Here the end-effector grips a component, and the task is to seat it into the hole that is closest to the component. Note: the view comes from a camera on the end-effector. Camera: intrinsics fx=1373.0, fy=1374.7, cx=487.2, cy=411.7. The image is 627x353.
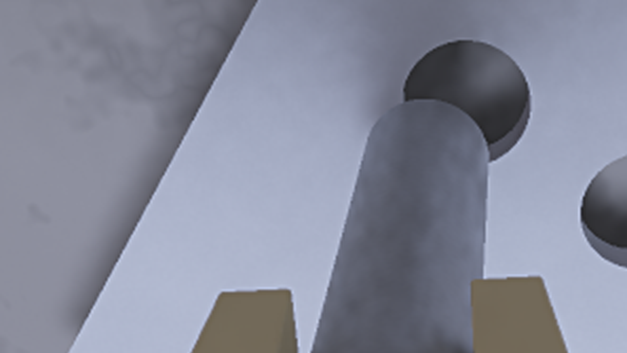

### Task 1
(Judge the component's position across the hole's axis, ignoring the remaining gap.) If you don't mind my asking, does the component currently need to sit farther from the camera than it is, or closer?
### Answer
closer

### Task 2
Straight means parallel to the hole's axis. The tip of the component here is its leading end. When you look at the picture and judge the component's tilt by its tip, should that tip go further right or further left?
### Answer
The tip should go further left.

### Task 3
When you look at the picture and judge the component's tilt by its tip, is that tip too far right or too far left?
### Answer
The tip is too far right.

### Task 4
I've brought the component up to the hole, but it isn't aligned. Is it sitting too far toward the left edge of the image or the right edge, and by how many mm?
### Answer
The left edge, 5 mm

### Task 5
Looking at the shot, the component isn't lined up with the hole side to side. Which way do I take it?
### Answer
Right

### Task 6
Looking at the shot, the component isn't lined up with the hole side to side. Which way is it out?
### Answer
Left
